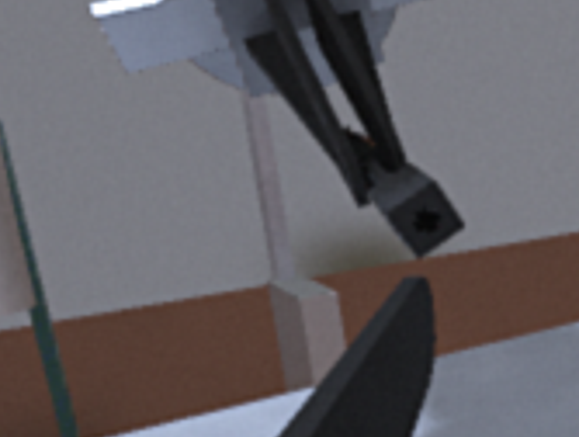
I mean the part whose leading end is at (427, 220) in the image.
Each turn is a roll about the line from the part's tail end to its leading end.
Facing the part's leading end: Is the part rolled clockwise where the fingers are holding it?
No

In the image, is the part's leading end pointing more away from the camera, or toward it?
Toward

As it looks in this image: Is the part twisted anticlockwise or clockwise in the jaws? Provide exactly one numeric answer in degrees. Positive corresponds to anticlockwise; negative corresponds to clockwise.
16

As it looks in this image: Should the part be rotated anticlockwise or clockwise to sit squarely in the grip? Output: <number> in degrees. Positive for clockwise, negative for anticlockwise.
16
